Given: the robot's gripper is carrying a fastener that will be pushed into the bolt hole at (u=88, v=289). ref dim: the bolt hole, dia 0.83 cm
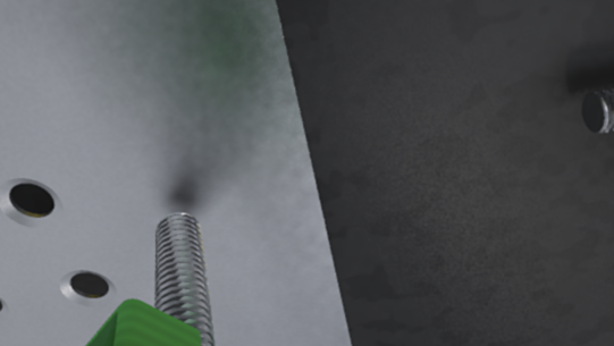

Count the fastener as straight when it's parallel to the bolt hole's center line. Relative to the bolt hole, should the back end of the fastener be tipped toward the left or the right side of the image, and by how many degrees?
Toward the left side, 5.7 degrees
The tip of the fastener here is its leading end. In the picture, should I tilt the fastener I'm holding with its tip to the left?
No
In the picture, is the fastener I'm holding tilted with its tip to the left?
Yes
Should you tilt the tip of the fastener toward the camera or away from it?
toward
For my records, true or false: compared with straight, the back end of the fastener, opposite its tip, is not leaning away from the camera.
True
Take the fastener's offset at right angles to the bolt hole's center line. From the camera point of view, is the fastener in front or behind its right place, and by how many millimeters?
In front, 26 mm
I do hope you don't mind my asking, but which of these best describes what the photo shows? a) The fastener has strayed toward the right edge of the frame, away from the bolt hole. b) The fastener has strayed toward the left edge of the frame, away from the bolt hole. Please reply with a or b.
a
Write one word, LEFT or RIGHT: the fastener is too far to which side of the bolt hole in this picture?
RIGHT
